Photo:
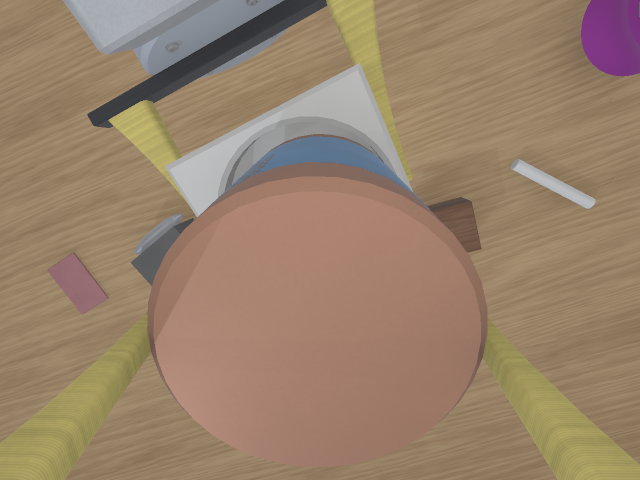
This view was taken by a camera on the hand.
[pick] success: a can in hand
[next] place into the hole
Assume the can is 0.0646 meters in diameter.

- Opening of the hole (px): [310, 213]
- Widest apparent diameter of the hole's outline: 175 px
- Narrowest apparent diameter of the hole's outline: 168 px
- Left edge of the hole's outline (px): [222, 210]
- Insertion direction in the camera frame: [-0.01, -0.35, 0.94]
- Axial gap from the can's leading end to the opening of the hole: 3.4 mm
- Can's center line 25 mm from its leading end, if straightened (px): [320, 238]
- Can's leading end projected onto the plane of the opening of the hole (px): [320, 214]
